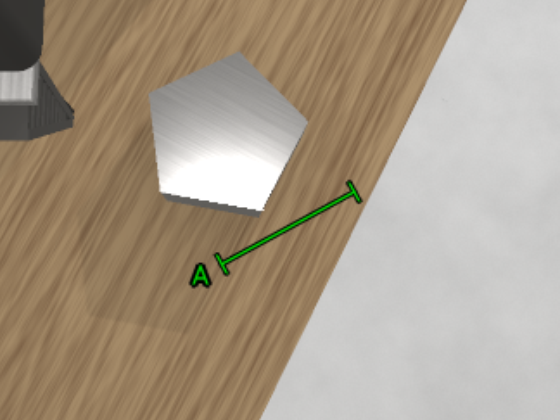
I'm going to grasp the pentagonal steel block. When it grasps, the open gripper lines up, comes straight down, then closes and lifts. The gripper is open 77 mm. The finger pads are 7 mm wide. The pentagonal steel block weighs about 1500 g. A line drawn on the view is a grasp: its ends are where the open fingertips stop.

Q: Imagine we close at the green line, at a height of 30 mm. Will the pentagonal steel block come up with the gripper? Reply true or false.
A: false
